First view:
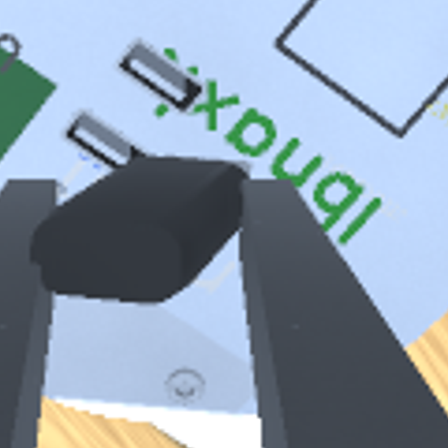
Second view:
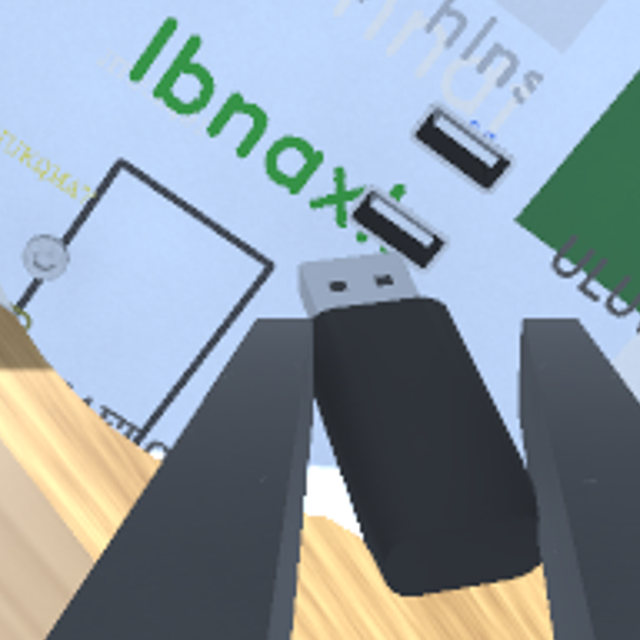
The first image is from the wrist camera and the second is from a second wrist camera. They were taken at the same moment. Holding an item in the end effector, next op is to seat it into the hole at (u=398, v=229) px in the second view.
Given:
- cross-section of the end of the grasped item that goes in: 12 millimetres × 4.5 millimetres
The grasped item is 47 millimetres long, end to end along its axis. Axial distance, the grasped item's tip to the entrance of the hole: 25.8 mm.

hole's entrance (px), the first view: (161, 77)
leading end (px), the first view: (206, 174)
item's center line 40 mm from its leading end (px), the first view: (123, 244)
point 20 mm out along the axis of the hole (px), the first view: (162, 128)
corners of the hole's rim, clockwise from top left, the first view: (137, 41), (204, 88), (184, 112), (117, 66)
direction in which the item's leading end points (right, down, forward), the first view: [0.26, -0.17, 0.95]
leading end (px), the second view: (348, 271)
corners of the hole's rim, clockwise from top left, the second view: (371, 188), (446, 242), (423, 269), (349, 217)
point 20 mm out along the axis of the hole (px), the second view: (398, 287)
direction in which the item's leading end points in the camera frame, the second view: [-0.25, -0.60, 0.76]
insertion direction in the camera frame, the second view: [0.01, -0.43, 0.90]
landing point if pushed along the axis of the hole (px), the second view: (354, 198)
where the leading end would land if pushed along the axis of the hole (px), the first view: (199, 104)
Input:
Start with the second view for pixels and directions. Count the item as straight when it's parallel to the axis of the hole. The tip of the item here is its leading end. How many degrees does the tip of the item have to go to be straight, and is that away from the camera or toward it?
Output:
12.9°, away from the camera
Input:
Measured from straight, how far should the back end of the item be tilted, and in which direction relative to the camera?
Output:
12.9°, toward the camera
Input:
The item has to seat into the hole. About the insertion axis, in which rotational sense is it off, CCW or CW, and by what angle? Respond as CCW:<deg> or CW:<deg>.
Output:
CCW:36.9
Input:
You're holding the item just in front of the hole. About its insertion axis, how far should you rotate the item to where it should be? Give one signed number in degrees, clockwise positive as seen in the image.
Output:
+36.9°
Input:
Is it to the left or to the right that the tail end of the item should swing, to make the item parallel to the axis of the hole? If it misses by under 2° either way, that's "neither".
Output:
left
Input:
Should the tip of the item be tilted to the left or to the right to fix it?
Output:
The tip should be tilted to the right.
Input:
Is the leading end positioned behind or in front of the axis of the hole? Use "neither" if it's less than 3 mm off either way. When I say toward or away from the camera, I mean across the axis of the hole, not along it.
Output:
in front
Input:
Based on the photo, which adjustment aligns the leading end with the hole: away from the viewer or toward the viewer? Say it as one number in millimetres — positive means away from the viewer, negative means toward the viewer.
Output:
4
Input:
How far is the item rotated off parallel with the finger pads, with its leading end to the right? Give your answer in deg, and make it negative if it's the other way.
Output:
-14.9
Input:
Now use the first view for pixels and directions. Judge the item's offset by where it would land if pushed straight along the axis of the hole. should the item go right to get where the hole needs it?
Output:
no
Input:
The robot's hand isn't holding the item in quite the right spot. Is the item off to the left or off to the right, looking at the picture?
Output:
It's off to the right.
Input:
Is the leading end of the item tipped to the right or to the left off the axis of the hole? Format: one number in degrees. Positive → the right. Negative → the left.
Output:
14.0
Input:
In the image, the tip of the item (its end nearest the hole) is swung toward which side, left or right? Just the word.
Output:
right
